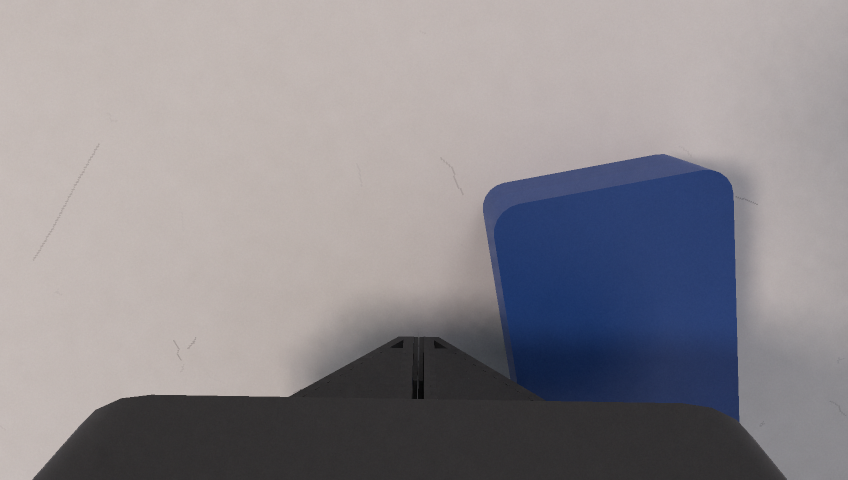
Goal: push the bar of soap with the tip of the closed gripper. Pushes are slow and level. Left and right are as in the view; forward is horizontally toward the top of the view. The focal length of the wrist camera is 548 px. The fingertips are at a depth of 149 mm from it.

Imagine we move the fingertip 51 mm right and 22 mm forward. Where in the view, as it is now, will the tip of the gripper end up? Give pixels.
(614, 285)

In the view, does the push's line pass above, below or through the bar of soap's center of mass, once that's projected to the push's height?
Above it

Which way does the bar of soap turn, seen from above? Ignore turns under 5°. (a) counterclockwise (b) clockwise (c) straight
b

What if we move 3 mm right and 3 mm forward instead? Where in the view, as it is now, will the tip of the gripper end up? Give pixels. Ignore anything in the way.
(428, 348)

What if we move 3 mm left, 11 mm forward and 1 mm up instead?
(406, 324)

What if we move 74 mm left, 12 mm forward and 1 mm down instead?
(140, 317)
